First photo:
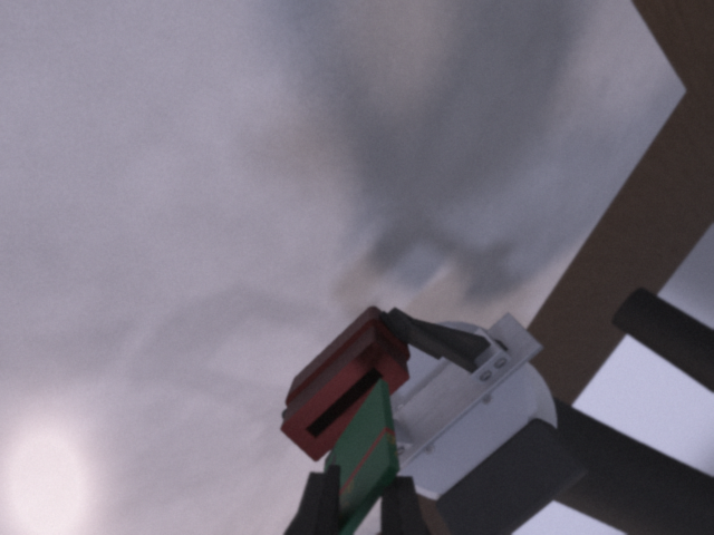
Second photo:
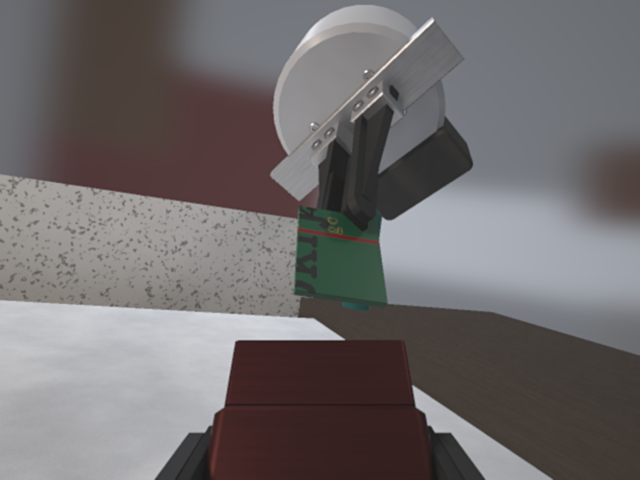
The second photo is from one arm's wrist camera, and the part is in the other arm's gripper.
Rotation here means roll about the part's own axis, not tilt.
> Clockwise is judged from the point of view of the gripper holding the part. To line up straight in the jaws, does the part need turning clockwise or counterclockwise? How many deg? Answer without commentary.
30.6 deg counterclockwise

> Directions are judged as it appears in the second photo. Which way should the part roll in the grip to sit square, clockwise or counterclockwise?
clockwise

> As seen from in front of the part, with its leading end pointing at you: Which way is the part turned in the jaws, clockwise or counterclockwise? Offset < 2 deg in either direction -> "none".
counterclockwise
